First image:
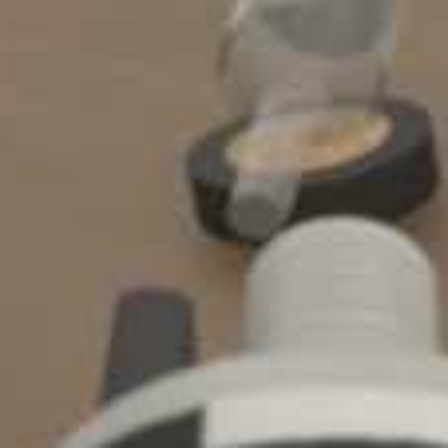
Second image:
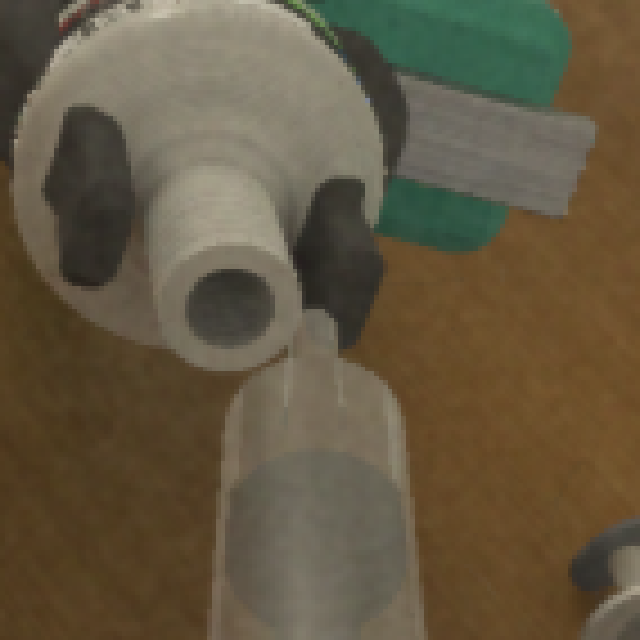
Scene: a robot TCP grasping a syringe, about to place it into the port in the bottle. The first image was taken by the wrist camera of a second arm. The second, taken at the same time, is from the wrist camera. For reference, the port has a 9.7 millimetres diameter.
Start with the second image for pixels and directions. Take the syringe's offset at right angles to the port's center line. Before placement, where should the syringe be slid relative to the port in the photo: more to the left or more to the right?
It should be slid more to the left.
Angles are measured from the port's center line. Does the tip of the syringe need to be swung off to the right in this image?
No.
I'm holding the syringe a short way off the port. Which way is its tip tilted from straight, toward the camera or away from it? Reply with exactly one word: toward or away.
away
